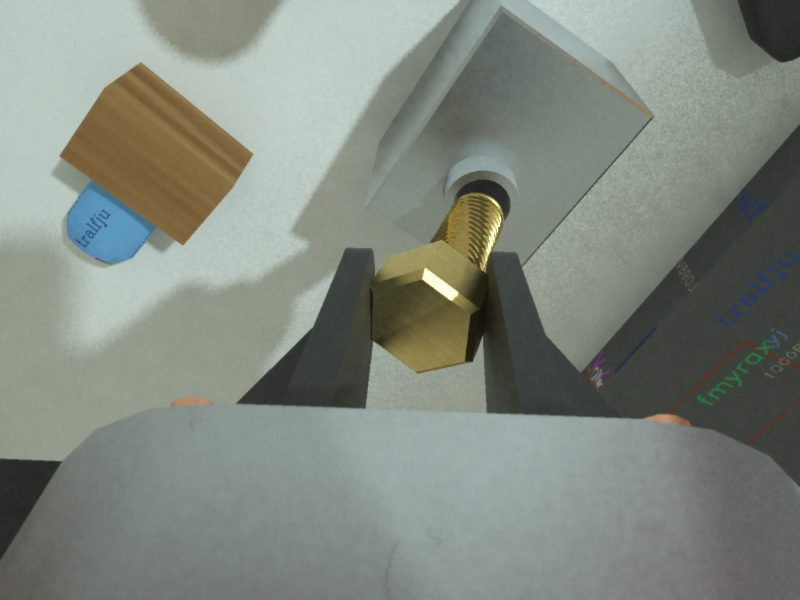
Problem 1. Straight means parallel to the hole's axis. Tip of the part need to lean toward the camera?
Yes
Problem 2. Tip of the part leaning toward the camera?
No
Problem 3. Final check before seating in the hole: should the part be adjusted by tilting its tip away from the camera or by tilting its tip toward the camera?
It should be adjusted by tilting its tip 3° toward the camera.
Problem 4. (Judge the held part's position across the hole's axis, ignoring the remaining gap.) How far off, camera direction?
1.5 mm too close to the camera.
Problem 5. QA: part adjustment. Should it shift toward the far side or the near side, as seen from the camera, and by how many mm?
Far side, 1.5 mm
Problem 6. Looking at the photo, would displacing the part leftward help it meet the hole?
No
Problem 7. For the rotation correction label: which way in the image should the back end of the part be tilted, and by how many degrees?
Right, 15°
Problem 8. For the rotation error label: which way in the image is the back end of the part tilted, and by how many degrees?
Left, 15°
